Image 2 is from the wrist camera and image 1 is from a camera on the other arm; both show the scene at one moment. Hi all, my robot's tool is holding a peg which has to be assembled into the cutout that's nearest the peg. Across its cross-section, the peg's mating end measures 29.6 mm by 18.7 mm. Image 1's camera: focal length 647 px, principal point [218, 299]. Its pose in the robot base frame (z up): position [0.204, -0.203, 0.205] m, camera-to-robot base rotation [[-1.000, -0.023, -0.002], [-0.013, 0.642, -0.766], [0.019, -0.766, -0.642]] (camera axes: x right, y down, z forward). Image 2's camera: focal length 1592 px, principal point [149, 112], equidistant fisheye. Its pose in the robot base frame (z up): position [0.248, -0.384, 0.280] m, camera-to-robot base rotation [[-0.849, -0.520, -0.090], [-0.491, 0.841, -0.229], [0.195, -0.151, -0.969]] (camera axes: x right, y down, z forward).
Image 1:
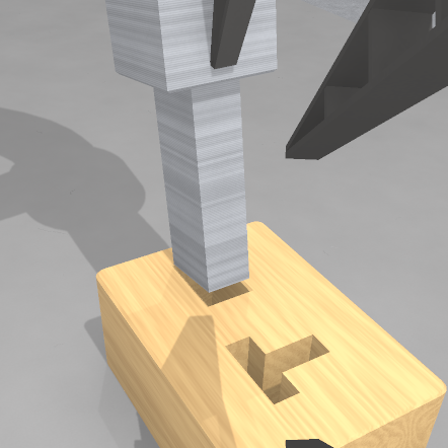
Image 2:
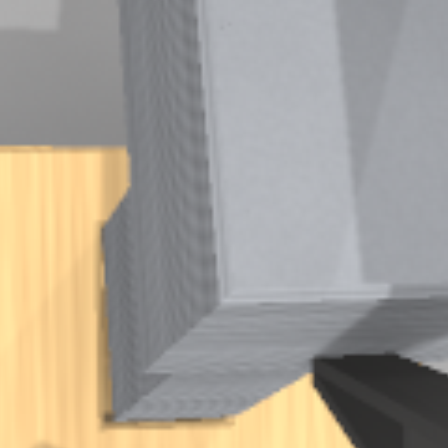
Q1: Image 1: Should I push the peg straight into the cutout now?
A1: No. Tilt the peg's rear end 5° right and 9° closer to the camera, pivoting on its tip. Then guide it straight in.
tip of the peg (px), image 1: [210, 271]
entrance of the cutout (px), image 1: [210, 276]
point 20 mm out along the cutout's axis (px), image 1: [211, 236]
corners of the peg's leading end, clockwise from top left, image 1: [173, 264], [212, 251], [249, 278], [208, 292]
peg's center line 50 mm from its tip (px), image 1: [200, 152]
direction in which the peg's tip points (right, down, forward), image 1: [0.07, 0.85, 0.51]
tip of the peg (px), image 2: [168, 322]
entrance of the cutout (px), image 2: [164, 324]
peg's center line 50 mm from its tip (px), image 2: [252, 240]
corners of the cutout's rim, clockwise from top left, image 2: [101, 226], [223, 225], [228, 420], [104, 423]
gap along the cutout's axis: 2.8 mm
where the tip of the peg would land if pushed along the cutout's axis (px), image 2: [164, 322]
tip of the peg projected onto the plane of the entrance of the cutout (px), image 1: [210, 276]

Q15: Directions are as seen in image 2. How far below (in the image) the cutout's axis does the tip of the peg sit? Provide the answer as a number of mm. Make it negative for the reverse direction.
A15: -0.2
